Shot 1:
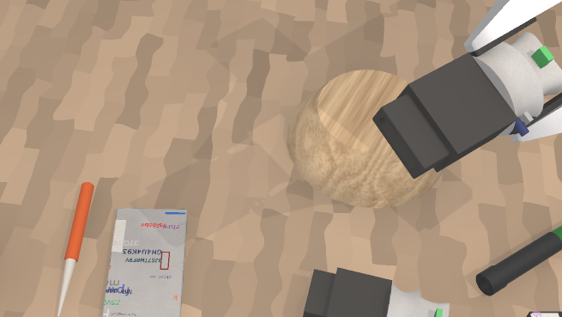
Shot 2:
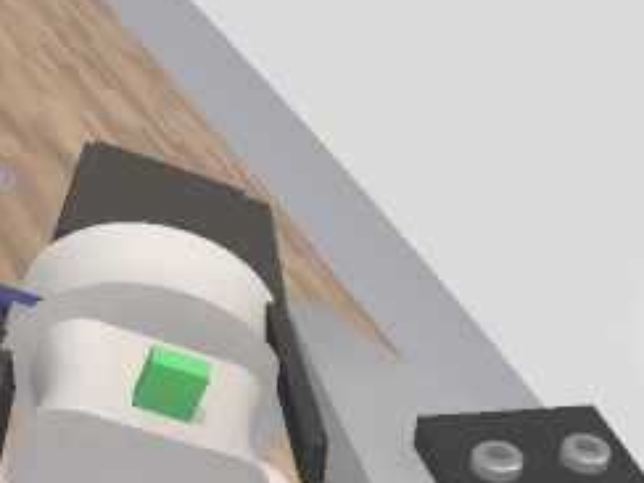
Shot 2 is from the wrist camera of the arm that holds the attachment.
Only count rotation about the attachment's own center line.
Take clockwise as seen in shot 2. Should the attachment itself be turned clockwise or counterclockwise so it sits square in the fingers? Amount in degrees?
counterclockwise, 20.1°
